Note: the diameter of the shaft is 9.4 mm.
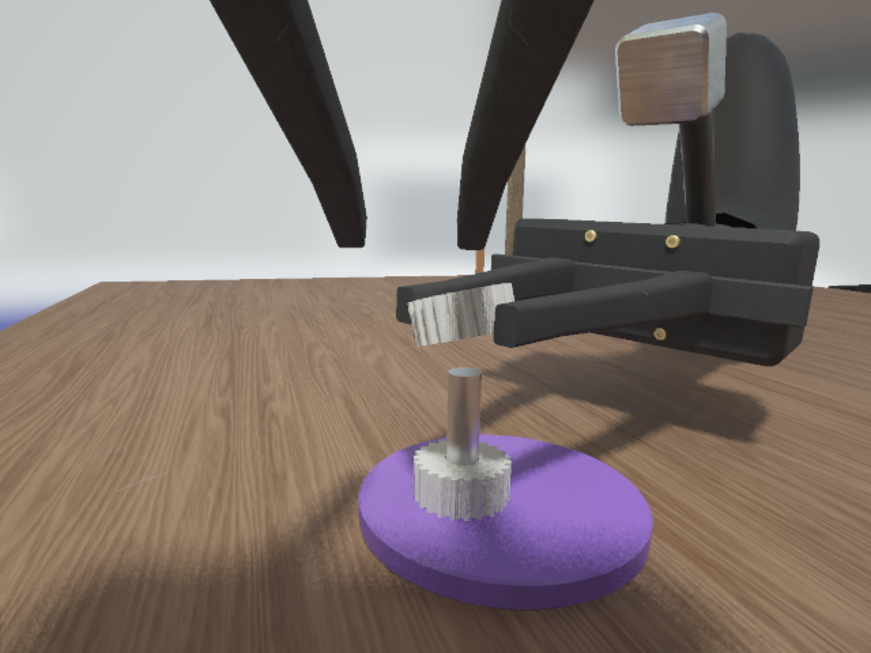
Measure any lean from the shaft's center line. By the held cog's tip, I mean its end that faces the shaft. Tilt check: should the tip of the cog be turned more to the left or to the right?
left
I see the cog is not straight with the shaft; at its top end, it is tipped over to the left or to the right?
It is tipped to the left.
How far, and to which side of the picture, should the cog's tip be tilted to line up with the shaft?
12° to the left
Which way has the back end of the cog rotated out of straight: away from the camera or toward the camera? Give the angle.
Away from the camera, 10°
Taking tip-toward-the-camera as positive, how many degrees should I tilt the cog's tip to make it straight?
-10 degrees
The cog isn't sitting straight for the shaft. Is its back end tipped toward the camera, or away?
Away
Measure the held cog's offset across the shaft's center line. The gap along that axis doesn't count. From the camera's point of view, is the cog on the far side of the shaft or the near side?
The near side
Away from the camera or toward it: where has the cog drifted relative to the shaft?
Toward it
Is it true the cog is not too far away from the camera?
Yes
